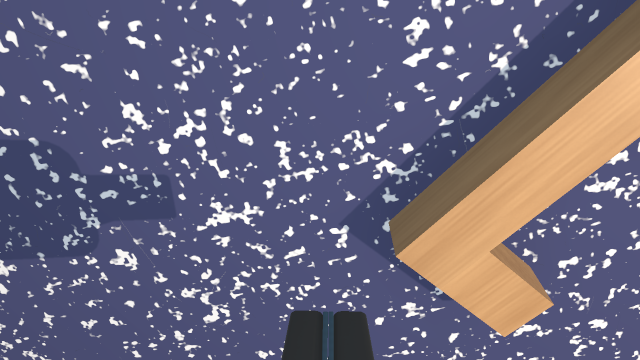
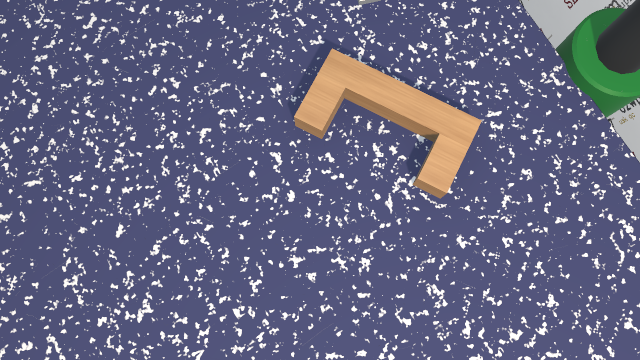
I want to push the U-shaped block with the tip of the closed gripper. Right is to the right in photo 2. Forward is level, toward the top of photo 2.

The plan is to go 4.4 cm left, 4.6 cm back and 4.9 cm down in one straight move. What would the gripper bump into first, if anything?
Nothing
